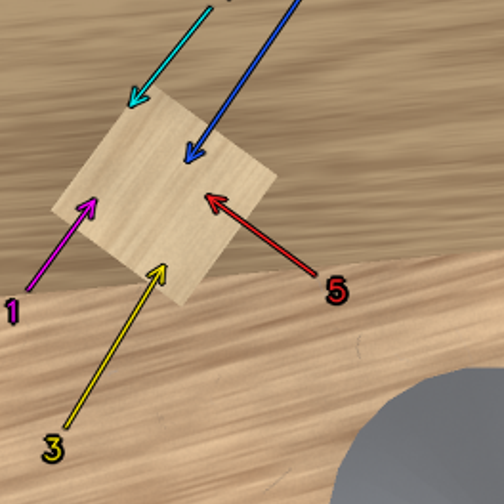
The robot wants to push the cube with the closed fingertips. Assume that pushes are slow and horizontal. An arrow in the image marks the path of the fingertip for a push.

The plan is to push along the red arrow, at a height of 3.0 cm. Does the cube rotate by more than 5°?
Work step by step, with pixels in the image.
The push goes from [314, 274] to [208, 196].
In the image, it goes mostly left.
The center of mass is at [162, 195].
The push's line passes above the center of mass.
Pushing left, above the center of mass, turns it counterclockwise.
Answer: Yes.
